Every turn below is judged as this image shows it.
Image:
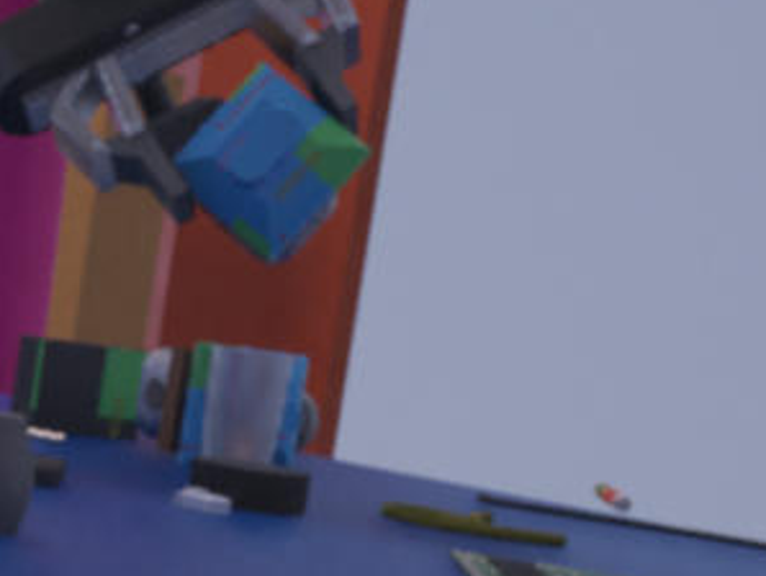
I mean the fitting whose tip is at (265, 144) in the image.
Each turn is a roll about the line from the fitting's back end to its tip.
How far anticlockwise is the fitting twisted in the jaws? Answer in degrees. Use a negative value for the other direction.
19.4
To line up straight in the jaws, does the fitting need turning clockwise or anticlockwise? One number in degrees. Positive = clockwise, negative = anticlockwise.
19.4
